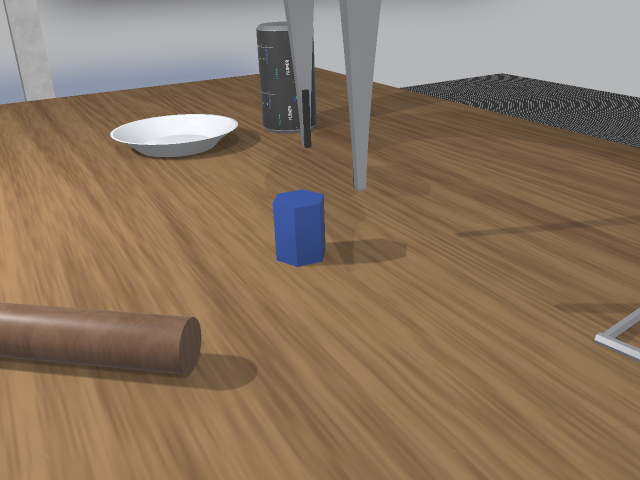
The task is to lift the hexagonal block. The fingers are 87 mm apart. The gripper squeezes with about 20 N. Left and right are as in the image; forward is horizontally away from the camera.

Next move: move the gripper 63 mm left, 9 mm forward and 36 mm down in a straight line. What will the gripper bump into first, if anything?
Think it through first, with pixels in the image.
Path of the gripper's tip: (330, 165) to (233, 219)
Height above the table: 73 mm to 37 mm
Nothing is in the way.
Answer: Nothing
